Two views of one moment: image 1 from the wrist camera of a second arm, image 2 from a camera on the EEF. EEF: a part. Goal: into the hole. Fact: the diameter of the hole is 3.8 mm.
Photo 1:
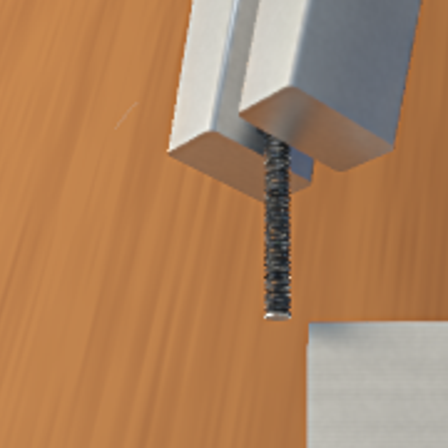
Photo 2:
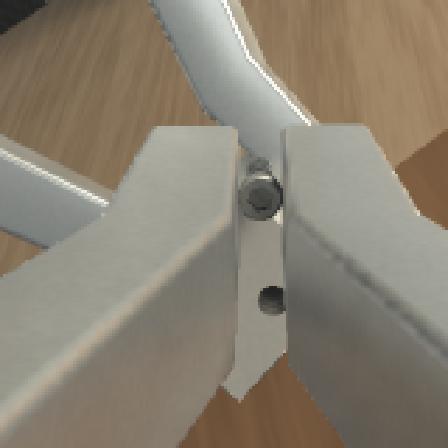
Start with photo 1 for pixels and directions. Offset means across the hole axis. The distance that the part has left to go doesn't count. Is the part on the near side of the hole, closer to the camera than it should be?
Yes
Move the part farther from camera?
Yes
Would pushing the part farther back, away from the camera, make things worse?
No
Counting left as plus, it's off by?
12 mm
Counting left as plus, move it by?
-12 mm
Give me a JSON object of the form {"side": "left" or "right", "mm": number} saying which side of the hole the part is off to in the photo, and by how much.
{"side": "left", "mm": 12}
